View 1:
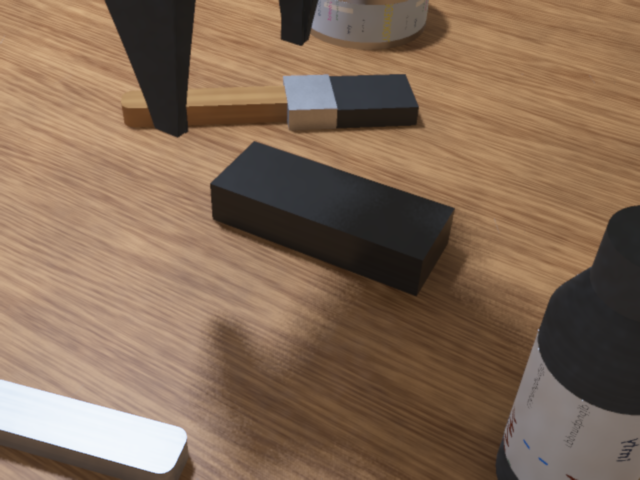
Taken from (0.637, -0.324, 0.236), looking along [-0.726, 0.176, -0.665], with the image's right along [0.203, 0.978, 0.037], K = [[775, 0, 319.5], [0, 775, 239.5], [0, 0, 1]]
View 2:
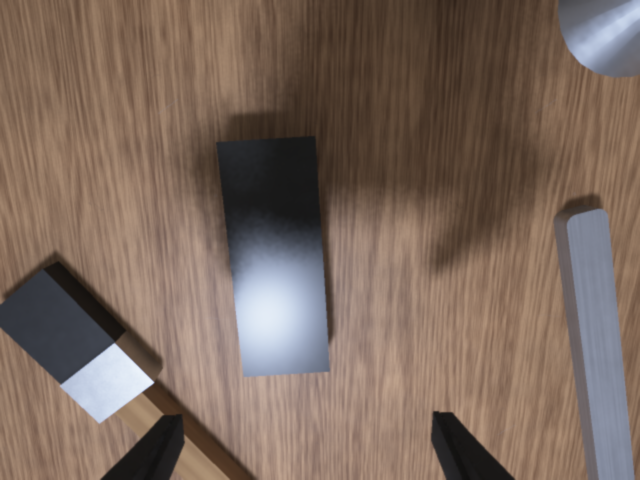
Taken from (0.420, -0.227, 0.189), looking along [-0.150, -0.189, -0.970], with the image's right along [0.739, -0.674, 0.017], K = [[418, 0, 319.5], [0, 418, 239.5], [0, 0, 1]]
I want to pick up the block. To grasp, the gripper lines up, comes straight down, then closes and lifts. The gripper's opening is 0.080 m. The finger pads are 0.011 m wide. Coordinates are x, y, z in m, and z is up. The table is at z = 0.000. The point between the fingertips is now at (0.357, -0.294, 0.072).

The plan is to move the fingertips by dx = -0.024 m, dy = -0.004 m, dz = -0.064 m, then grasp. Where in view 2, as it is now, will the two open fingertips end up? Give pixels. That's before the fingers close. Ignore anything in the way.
(195, 372) and (361, 371)

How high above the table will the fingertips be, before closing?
0.008 m

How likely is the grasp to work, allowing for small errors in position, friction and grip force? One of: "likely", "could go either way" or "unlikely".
could go either way
